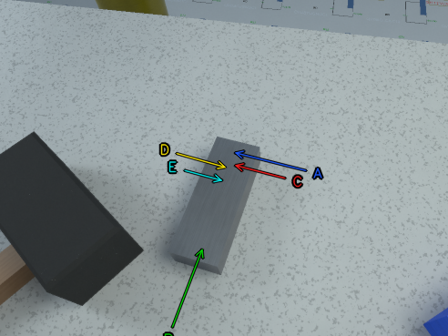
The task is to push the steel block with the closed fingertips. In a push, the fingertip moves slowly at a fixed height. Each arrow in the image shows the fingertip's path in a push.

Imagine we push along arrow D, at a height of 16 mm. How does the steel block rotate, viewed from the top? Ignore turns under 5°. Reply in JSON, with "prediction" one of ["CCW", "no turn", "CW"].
{"prediction": "CW"}
